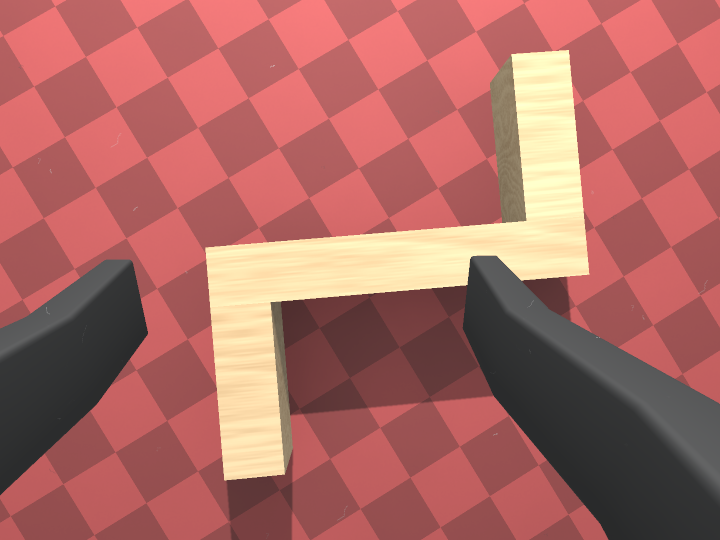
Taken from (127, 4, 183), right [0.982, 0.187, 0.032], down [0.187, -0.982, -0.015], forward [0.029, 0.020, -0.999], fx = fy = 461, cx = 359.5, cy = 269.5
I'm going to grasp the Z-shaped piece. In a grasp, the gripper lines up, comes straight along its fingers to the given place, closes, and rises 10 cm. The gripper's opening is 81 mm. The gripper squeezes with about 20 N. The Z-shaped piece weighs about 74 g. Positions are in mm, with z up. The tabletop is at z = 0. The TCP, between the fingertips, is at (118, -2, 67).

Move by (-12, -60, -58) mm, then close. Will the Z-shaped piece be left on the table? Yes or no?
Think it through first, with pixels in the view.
Open fingertips: (145, 445) and (365, 440)
Their height above the table: 9 mm
Way in: clear.
The fingers overlap it by 16 mm from their tips.
Width at the pads: 21 mm
Once gripped, the pads press on it head-on.
Weight: about 74 g
Center of mass: (395, 262)
The pads can hold that.
Answer: No
